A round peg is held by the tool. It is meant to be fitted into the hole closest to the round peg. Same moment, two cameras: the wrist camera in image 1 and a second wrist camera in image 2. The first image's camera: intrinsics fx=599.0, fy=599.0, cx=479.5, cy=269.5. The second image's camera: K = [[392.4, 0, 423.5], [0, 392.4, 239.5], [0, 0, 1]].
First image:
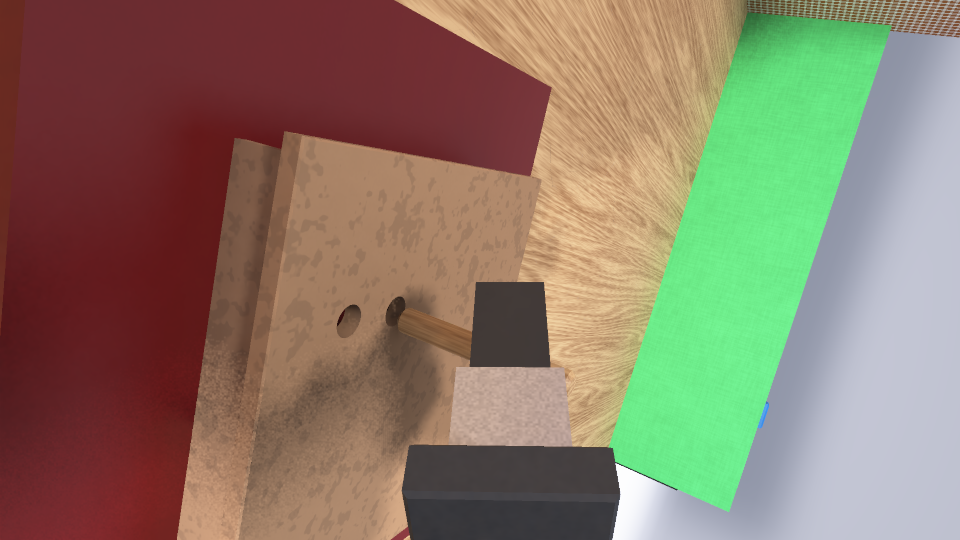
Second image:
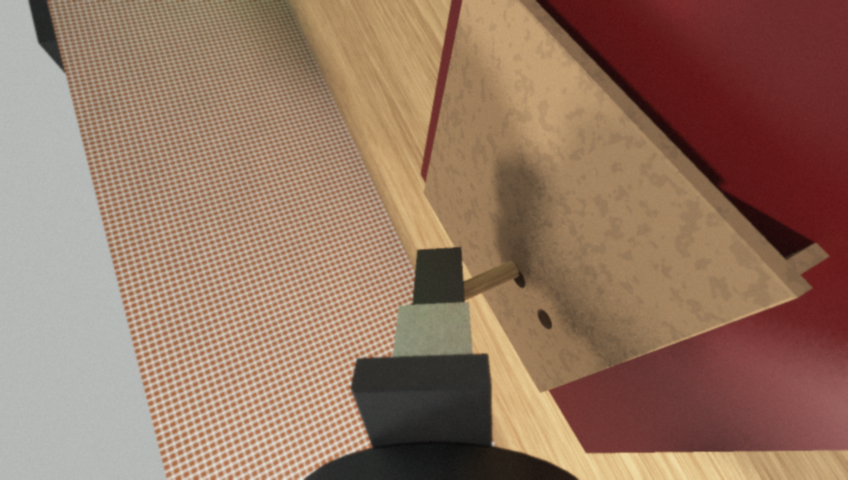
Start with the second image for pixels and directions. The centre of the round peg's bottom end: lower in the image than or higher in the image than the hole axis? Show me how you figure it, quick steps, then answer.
Tip at (515, 268), hole at (518, 278)
Gap along the axis ≈ 0.1 mm
Pushed straight in, it lands at (515, 267)
Its miss has a component of 11.0 px toward the top of the picture
Scale that way ≈ 2.9 px/mm
Offset = 11.0 / 2.9 = 3.8 mm
Answer: higher
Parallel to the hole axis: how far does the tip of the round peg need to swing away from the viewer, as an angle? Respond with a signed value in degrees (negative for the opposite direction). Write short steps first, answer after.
Tip at (515, 268)
10 mm back along its center line: (491, 278)
If it were straight, that would be at (491, 278)
The difference has a component of 0.0 px toward the viewer
At about 1.24 px/mm, that's 0.0 / 1.24 = 0.0 mm
Its back end leans asin(0.0 / 10) = 0° that way
Answer: 0
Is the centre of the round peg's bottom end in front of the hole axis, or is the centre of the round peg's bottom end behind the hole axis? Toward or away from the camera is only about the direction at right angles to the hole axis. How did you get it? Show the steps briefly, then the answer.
The second image: tip at (515, 268), hole at (518, 278)
The first image: tip at (402, 318), hole at (395, 311)
Let g be the gap along the axis, d the offset away from the second image's camera, and s the offset downward in the second image
s ≈ -3.8 mm
In the second image it looks -0.6 mm out along the axis: 0.88 g + 0.47 d + 0.01 s = -0.6
In the first image it looks 1.0 mm across the axis (down is positive): -0.99 d + 0.11 s = 1.0
Solving: g = 0.1 mm, d = -1.4 mm
Answer: in front
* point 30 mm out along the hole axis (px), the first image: (510, 356)
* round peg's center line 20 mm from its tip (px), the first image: (475, 347)
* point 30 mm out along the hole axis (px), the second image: (444, 312)
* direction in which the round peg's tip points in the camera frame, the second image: [0.89, -0.34, 0.31]
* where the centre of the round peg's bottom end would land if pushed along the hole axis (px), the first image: (402, 318)
